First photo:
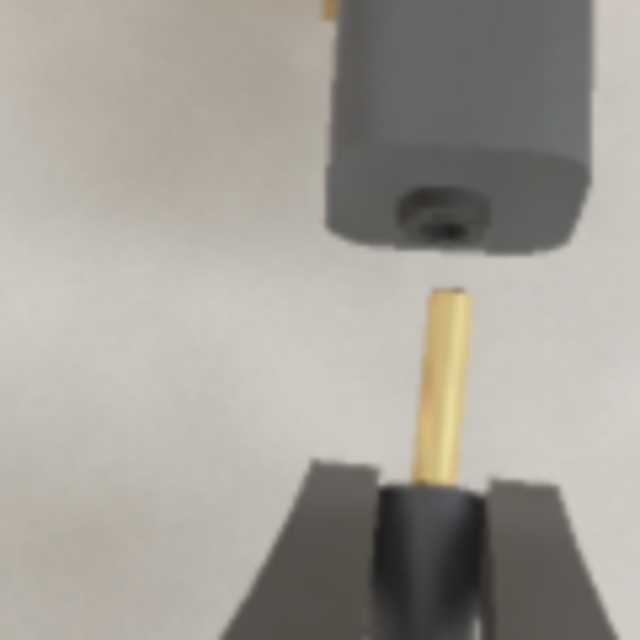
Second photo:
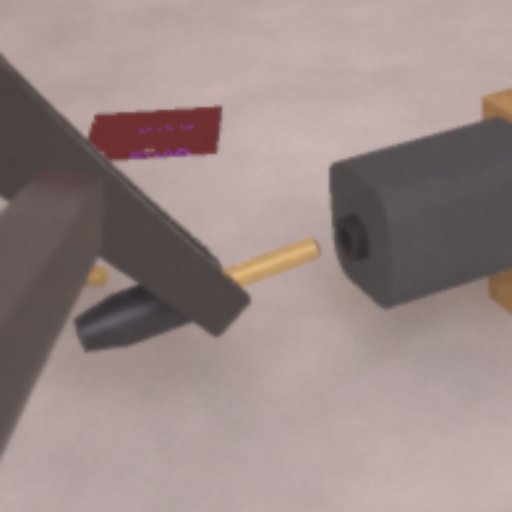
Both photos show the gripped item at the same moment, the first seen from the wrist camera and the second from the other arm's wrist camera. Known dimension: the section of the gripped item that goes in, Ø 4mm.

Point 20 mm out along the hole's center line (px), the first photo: (435, 444)
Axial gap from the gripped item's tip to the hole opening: 6 mm
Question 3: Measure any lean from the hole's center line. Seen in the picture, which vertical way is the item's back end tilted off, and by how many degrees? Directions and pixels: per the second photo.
Down, 3.5°
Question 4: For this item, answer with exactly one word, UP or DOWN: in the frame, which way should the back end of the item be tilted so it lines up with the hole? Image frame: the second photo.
UP
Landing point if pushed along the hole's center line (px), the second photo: (348, 237)
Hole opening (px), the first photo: (443, 230)
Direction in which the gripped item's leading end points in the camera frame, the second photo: [0.89, -0.31, 0.33]
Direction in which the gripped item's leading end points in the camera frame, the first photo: [0.11, -0.96, 0.25]
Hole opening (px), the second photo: (346, 240)
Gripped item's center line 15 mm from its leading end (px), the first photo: (435, 458)
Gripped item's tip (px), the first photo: (451, 291)
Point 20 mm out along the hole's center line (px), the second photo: (243, 271)
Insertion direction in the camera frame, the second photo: [0.88, -0.23, 0.41]
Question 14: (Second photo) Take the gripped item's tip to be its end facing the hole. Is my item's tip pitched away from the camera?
No.
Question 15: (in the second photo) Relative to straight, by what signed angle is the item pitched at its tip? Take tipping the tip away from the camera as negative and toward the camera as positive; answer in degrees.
+5.2°
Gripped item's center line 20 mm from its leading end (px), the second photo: (211, 286)
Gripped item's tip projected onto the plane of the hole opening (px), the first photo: (454, 226)
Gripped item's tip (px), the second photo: (316, 246)
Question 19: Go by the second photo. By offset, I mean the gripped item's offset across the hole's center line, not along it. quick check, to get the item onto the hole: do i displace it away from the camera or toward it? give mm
away from the camera, 1 mm
